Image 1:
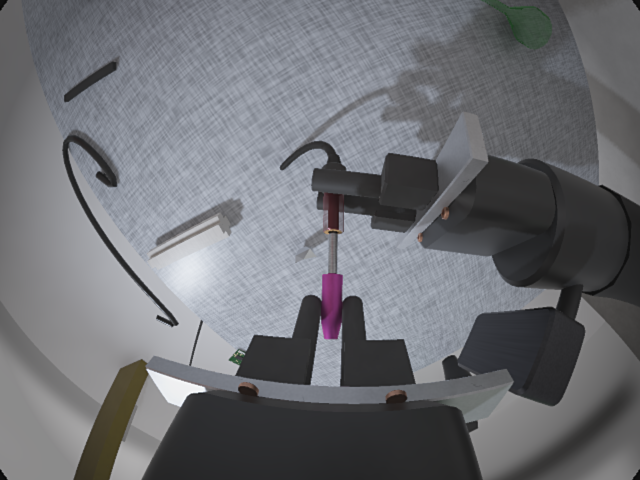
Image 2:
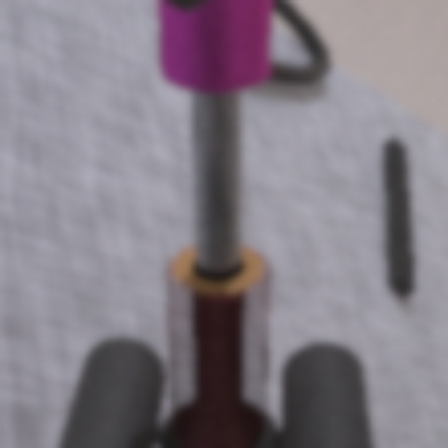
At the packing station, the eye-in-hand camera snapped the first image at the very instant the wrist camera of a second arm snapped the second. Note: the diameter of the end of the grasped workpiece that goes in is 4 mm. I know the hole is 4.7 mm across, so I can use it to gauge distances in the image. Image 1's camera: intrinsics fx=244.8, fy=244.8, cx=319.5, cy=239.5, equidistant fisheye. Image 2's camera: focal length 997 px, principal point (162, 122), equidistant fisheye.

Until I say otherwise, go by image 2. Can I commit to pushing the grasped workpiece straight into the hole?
Yes. It's lined up and straight, so guide it straight in.

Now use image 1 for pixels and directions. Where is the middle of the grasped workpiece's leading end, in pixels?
(333, 233)

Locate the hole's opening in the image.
(333, 232)

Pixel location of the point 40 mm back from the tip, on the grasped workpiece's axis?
(331, 328)

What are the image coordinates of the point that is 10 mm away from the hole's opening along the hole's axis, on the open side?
(332, 255)

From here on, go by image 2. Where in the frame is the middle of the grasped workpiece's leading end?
(218, 263)

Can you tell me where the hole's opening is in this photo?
(218, 267)

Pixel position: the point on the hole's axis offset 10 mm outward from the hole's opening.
(217, 165)

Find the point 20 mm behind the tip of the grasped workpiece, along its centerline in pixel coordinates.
(215, 45)

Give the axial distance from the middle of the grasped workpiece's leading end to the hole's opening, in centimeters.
0.04 cm

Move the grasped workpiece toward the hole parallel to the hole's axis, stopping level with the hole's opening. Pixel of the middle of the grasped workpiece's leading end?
(218, 267)

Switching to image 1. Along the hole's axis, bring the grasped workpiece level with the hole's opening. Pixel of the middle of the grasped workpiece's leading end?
(333, 232)
